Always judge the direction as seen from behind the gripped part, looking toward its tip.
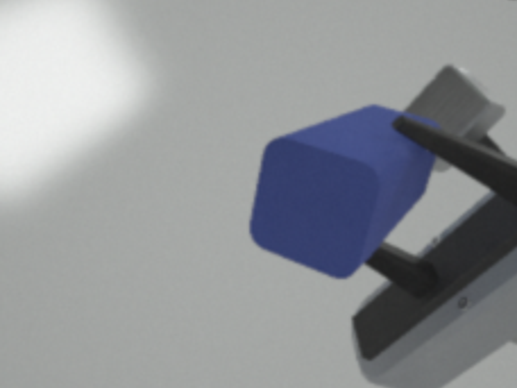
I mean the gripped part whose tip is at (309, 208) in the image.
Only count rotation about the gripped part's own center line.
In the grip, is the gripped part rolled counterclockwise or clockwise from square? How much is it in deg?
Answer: clockwise, 28°

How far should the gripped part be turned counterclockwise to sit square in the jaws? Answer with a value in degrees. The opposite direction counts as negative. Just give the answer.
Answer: 28
